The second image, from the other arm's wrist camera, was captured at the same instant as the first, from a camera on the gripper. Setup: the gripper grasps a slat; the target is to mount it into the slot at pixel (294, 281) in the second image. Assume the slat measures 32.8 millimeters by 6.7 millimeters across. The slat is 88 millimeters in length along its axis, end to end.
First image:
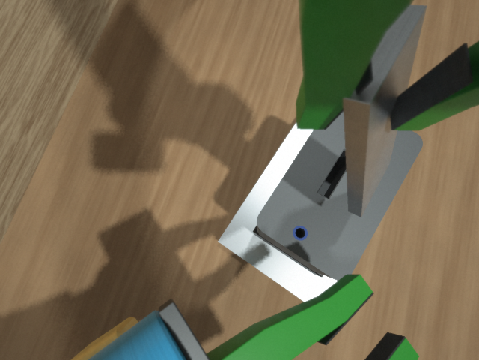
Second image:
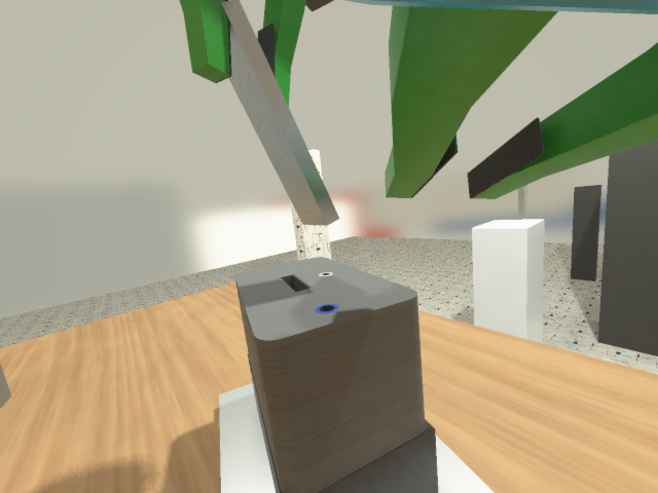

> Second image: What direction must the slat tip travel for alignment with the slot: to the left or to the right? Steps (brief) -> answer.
Lower end at (319, 222), slot at (294, 281)
Gap along the axis ≈ 29.9 mm
Pushed straight in, it lands at (326, 279)
Its miss has a component of 32.4 px to the right
Scale that way ≈ 1.91 px/mm
Offset = 32.4 / 1.91 = 17.0 mm
=> Left
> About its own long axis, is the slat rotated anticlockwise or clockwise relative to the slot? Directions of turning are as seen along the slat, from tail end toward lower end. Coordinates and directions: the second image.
Anticlockwise
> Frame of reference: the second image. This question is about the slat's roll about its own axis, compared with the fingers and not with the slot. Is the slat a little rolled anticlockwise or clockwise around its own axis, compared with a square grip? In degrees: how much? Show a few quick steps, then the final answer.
Across its lower end, its midline runs from (314, 225) to (325, 219)
Square in the fingers, that would run from (316, 224) to (322, 219)
So it's rolled about 35° clockwise
=> Clockwise, 35°
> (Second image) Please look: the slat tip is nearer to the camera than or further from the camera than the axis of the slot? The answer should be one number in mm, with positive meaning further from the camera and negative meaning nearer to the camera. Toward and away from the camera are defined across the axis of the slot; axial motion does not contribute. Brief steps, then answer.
The second image: lower end at (319, 222), slot at (294, 281)
The first image: lower end at (369, 187), slot at (336, 173)
Let g be the gap along the axis, d the offset away from the second image's camera, and s the offset to the right in the second image
s ≈ 17.0 mm
In the second image it looks 27.3 mm out along the axis: 0.96 g + 0.27 d - 0.02 s = 27.3
In the first image it looks 5.8 mm out along the axis: 0.37 g + 0.93 d - 0.07 s = 5.8
Solving: g = 30.0 mm, d = -4.4 mm
=> -4.4
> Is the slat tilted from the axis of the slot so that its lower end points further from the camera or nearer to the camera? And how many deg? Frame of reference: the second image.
Further, 6°
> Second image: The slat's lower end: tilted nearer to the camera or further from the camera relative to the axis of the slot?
Further
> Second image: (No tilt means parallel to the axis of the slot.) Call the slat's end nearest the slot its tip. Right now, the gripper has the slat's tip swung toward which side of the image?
Right
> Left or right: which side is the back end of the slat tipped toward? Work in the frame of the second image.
Left
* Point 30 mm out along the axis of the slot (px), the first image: (351, 158)
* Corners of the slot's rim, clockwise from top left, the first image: (344, 149), (354, 155), (328, 198), (317, 192)
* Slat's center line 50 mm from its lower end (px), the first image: (375, 134)
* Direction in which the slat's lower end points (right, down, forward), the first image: [0.35, 0.41, 0.84]
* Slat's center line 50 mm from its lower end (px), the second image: (271, 123)
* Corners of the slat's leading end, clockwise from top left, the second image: (303, 225), (313, 219), (339, 218), (327, 225)
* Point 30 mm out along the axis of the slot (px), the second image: (286, 225)
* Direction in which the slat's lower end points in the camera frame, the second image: [0.42, 0.86, 0.27]
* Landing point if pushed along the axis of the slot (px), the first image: (350, 198)
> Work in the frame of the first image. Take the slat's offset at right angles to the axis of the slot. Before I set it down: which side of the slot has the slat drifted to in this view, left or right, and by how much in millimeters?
Right, 7.3 millimeters
